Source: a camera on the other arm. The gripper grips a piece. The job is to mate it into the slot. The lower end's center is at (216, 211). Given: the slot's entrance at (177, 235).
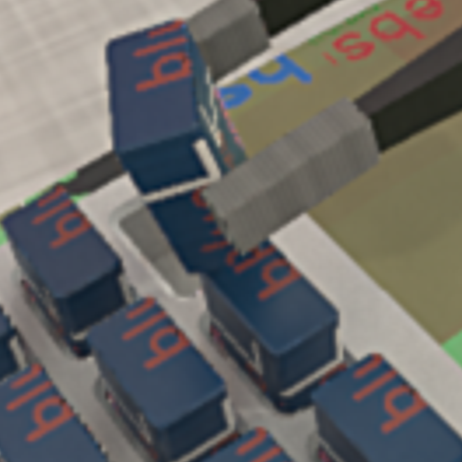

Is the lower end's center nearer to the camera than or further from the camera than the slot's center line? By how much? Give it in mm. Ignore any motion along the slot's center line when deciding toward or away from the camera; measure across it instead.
nearer, 17.5 mm
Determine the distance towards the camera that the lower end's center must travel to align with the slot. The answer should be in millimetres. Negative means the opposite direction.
-17.5
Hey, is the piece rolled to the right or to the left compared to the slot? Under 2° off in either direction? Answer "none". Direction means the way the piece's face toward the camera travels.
left
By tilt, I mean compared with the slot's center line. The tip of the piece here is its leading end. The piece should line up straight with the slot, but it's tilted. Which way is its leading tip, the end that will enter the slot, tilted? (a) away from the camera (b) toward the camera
a
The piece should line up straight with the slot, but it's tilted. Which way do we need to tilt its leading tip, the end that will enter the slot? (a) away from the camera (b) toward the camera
b
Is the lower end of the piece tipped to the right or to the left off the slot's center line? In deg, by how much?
right, 10°
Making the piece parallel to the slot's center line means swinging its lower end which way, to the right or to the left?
left
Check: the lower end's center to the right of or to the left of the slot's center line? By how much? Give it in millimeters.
right, 8.9 mm
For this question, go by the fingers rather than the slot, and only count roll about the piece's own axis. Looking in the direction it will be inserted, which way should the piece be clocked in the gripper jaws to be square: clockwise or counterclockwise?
Counterclockwise
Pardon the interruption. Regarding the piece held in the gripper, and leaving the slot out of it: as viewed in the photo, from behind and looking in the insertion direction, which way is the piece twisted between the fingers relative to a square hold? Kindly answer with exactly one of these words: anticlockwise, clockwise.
clockwise
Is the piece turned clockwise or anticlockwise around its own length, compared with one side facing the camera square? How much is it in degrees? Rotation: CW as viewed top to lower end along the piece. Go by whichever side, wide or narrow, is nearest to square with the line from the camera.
clockwise, 15°
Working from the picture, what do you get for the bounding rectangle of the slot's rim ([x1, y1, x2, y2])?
[112, 180, 246, 295]
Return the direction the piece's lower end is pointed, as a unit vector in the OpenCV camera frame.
[0.23, 0.53, 0.82]
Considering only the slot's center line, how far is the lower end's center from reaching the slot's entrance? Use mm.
23.5 mm
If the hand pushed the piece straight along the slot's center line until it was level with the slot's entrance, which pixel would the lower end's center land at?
(232, 286)
